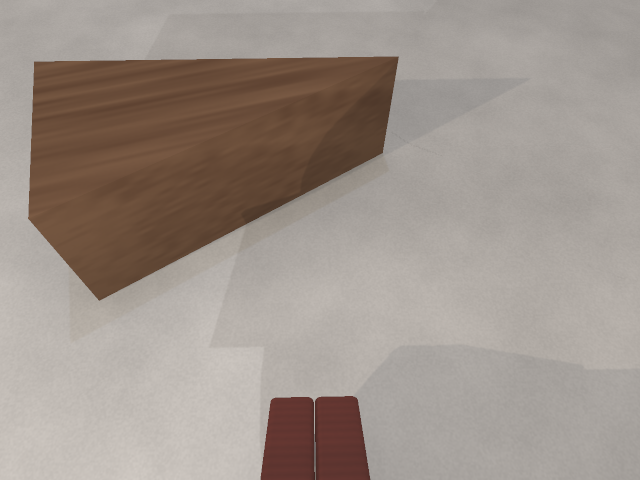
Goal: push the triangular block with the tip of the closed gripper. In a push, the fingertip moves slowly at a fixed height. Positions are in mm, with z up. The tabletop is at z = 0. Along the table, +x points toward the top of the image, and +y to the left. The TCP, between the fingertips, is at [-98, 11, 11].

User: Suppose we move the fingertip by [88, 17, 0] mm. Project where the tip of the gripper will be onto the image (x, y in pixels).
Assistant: [267, 154]

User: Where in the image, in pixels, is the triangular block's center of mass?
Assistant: [184, 155]

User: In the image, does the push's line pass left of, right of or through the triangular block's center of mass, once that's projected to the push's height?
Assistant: Right of it

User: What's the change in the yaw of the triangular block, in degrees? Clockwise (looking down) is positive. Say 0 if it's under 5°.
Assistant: -28

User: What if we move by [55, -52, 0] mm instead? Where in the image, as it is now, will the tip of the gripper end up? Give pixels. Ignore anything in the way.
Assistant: [492, 235]

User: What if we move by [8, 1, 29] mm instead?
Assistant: [311, 357]

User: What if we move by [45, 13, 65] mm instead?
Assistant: [235, 58]
